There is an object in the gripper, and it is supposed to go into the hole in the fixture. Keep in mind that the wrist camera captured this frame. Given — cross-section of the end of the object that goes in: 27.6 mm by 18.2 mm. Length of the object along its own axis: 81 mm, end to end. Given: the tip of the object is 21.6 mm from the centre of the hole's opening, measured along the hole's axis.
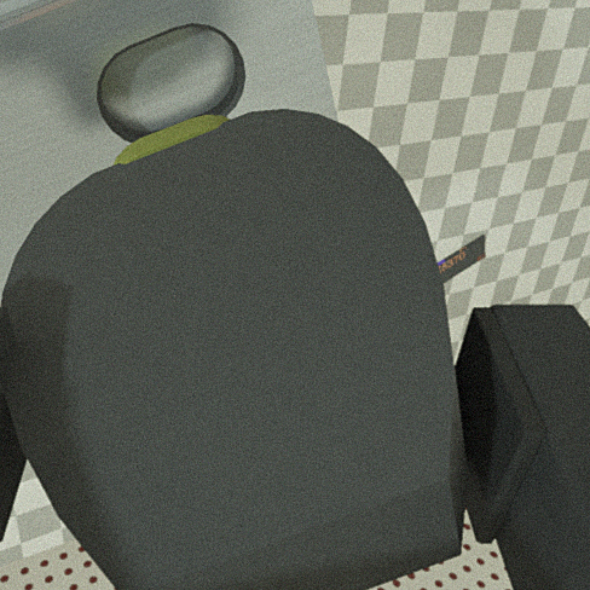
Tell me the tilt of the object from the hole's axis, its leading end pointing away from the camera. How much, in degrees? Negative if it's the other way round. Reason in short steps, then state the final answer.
If it were straight, the object would be seen about 27° from end-on
It's seen about 29° from end-on
Its tail end leans 29 - 27 = 2° further from the camera, so its leading end points nearer to the camera
Answer: -2

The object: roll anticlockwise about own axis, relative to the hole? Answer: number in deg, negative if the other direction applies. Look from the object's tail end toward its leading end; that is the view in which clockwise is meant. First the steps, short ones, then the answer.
Across its leading end, its midline runs from [127, 181] to [234, 140]
Matched to the hole, that would run from [127, 181] to [234, 140]
So it's rolled about 0°
Answer: 0

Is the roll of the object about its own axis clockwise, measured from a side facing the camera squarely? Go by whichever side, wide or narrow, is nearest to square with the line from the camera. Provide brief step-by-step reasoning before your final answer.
Across its leading end, its midline runs from [127, 181] to [234, 140]
Square to the camera, that would run from [125, 177] to [236, 144]
So it's rolled about 6° anticlockwise
Answer: no

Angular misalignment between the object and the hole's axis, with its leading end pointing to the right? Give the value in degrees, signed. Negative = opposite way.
+2

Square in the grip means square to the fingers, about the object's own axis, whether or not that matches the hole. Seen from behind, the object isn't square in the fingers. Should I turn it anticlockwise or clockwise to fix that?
clockwise

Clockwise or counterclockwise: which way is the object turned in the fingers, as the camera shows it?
counterclockwise

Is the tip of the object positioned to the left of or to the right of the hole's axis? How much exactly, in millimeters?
4.0 mm left

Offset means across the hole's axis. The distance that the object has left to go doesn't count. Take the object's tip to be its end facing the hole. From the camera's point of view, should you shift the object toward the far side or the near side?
The near side

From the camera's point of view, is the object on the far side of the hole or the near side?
The far side
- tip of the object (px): [181, 161]
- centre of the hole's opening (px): [172, 87]
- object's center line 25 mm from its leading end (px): [203, 234]
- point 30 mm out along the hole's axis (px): [199, 147]
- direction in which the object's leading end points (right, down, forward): [-0.21, -0.60, 0.77]
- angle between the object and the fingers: 12°
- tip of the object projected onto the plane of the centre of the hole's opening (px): [164, 117]
